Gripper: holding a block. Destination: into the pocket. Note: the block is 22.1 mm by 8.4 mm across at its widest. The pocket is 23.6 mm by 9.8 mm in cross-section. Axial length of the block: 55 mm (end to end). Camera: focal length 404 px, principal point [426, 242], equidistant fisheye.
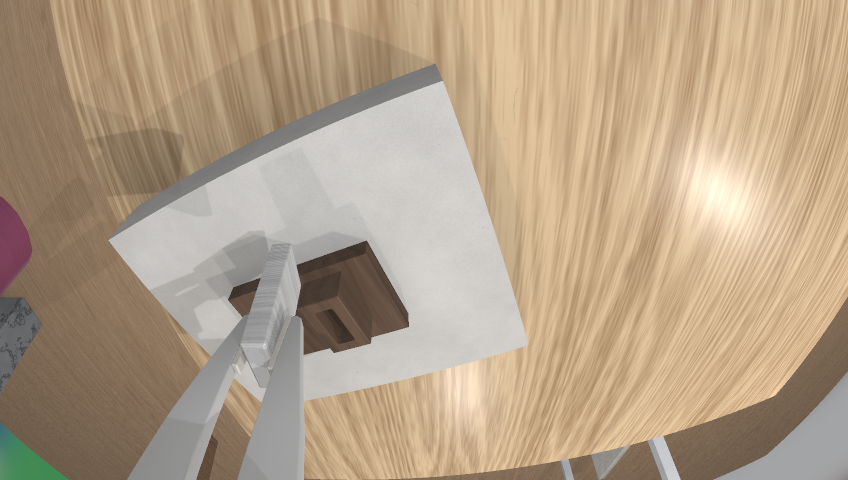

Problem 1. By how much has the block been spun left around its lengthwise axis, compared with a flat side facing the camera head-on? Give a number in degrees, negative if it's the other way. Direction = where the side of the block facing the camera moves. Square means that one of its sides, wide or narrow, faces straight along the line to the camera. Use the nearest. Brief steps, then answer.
Across its tip, its midline runs from [279, 265] to [294, 264]
Square to the camera, that would run from [279, 262] to [294, 267]
So it's rolled about 24° left
Answer: +24

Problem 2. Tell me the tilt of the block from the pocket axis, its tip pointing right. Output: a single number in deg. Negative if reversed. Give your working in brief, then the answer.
Tip at [287, 264]
50 mm back along its center line: [264, 357]
If it were straight, that would be at [257, 361]
The difference has a component of 6.2 px right
At about 3.04 px/mm, that's 6.2 / 3.04 = 2.0 mm
Its back end leans asin(2.0 / 50) = 2° that way, so its tip points left
Answer: -2

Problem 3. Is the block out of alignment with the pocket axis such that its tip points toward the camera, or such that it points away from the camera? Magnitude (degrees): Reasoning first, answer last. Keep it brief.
Tip at [287, 264]
50 mm back along its center line: [264, 357]
If it were straight, that would be at [257, 361]
The difference has a component of 4.9 px toward the camera
At about 1.77 px/mm, that's 4.9 / 1.77 = 2.8 mm
Its back end leans asin(2.8 / 50) = 3° that way, so its tip points away from the camera
Answer: 3 degrees away

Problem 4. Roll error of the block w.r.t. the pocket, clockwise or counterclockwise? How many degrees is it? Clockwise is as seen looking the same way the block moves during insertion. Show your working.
Across its tip, its midline runs from [279, 265] to [294, 264]
Matched to the pocket, that would run from [280, 267] to [293, 262]
So it's rolled about 20° clockwise
Answer: 20 degrees clockwise

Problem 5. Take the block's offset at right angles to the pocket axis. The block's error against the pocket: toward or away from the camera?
Toward

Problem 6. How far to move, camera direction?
33.1 mm away from the camera.

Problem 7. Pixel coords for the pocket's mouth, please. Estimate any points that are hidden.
[335, 327]

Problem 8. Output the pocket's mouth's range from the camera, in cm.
19.5 cm

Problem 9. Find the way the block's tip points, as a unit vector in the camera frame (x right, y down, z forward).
[-0.11, -0.55, 0.83]

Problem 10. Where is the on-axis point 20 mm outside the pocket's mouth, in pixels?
[330, 360]

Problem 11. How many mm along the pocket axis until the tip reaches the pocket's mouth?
2.0 mm

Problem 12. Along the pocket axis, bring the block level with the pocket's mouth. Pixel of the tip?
[288, 261]

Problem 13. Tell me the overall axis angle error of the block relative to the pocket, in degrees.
4
